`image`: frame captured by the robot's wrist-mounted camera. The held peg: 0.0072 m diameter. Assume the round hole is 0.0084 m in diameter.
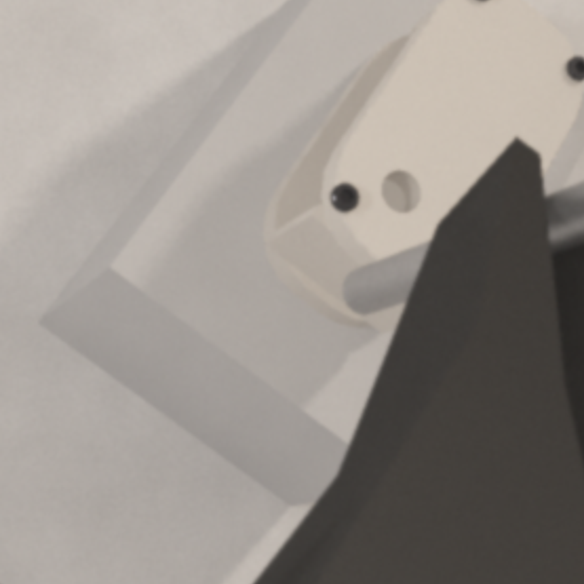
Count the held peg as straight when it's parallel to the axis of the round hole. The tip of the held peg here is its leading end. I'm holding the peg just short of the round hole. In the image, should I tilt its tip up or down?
Down

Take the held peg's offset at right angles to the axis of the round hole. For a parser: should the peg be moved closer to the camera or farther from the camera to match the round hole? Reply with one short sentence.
It should be moved farther from the camera.

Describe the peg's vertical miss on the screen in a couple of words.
Too far down
